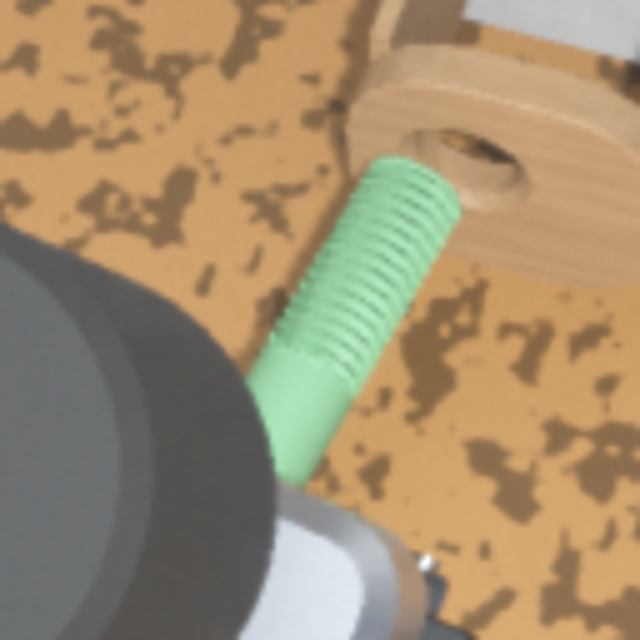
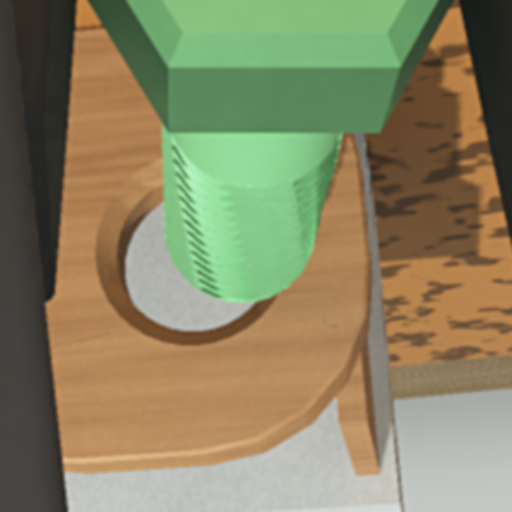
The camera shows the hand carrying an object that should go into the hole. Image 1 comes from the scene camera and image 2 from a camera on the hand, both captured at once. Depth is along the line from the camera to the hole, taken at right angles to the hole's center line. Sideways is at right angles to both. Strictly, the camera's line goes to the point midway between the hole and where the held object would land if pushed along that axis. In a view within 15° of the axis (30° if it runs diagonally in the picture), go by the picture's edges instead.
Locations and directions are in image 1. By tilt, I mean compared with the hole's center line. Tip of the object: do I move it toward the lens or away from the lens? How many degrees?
Away from the lens, 2.1°
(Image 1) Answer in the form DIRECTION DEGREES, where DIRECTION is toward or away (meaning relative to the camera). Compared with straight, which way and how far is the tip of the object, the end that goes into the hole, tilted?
toward 2.1
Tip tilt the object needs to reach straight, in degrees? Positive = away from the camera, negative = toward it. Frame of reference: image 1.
+2.1°
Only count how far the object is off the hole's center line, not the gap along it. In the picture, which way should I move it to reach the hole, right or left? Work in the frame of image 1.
right
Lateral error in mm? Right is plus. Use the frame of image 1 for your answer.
-5.6 mm
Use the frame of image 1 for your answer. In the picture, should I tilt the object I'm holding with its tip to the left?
Yes
